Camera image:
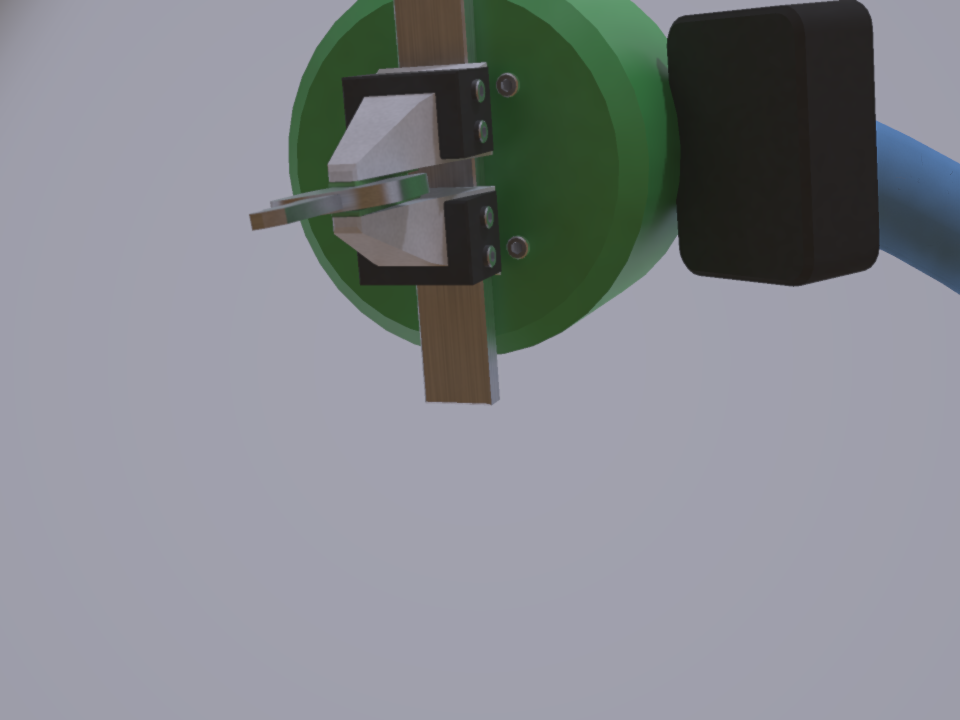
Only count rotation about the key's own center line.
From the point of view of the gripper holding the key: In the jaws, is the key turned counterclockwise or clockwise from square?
clockwise
